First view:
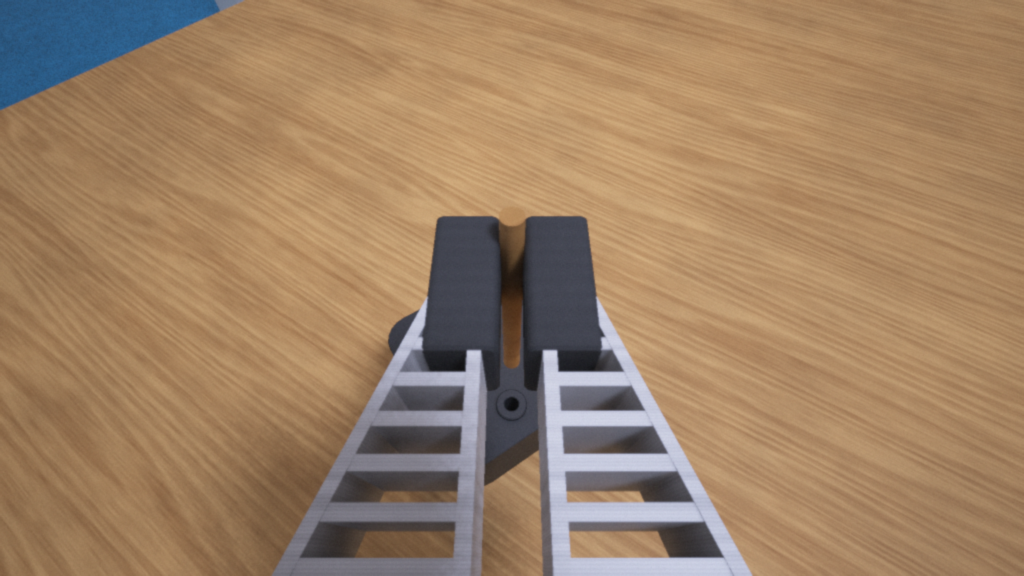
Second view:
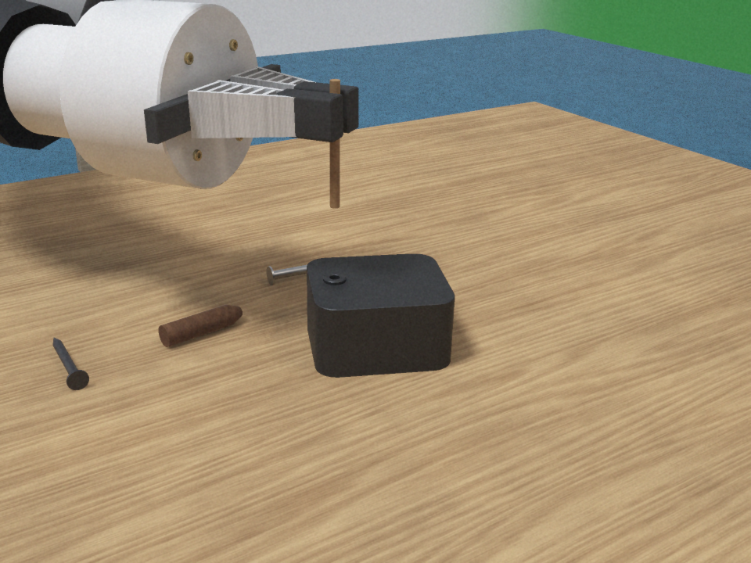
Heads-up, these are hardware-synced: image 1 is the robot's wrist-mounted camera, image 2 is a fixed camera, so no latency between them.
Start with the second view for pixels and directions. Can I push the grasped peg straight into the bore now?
Yes. It's lined up and straight, so slide it straight in.
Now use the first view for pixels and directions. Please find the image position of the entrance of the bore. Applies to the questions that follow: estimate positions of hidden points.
[511, 403]
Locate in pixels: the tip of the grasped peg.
[511, 361]
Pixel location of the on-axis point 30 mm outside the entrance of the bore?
[511, 366]
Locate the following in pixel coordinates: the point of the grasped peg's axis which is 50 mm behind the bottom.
[512, 235]
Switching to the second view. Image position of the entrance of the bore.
[334, 277]
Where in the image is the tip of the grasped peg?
[334, 206]
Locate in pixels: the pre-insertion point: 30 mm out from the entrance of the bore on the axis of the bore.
[334, 214]
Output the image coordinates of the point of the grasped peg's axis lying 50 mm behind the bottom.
[335, 91]
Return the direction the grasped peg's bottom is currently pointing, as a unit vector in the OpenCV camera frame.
[-0.02, 0.90, 0.44]
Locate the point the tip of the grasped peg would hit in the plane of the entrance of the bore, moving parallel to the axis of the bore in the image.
[334, 277]
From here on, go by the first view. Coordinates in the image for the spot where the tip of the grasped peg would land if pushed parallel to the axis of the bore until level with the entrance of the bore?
[511, 403]
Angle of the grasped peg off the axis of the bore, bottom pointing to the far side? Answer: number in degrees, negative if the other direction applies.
0
